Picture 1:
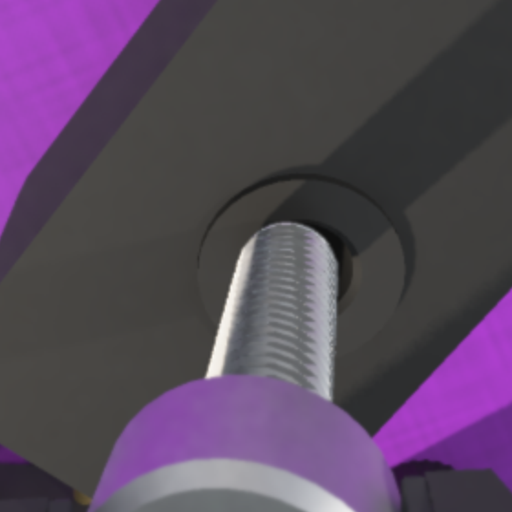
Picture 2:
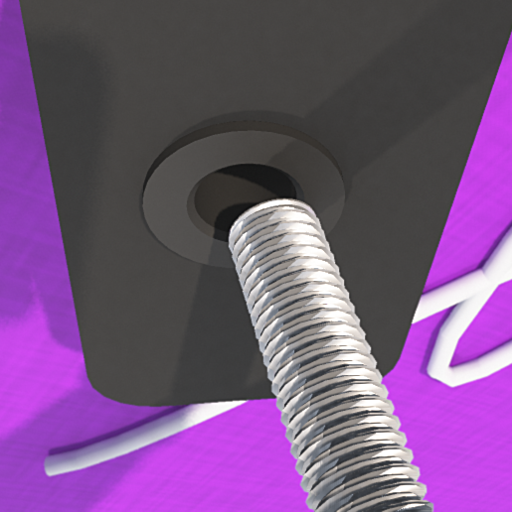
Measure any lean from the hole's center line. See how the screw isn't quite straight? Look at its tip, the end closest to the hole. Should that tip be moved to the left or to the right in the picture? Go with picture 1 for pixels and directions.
Left
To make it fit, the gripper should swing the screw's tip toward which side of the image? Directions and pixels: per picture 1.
Left
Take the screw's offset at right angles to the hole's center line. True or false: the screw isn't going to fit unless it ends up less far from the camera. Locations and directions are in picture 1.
False
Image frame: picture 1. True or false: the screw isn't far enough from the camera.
True
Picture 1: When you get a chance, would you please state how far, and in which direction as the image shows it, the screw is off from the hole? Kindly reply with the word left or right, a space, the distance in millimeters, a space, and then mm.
left 1.4 mm
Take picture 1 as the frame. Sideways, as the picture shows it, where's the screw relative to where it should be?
Too far left
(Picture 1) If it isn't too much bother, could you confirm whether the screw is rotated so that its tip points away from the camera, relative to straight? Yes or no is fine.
Yes
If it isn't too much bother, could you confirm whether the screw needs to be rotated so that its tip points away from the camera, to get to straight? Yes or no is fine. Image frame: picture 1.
No
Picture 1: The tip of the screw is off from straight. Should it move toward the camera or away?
toward
